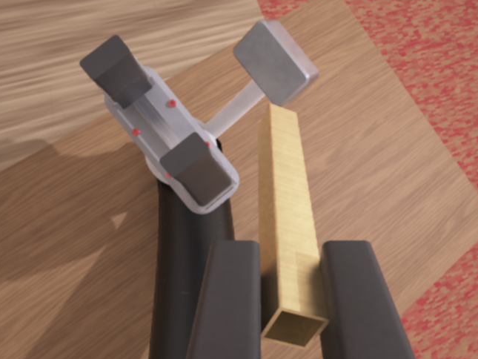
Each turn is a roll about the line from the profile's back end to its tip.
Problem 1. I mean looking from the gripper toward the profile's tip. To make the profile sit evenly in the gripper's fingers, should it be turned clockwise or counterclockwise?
Counterclockwise
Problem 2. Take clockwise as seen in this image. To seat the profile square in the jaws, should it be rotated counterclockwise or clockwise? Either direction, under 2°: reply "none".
Counterclockwise
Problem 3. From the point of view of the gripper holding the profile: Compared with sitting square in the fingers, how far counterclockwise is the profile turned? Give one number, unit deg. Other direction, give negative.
-22
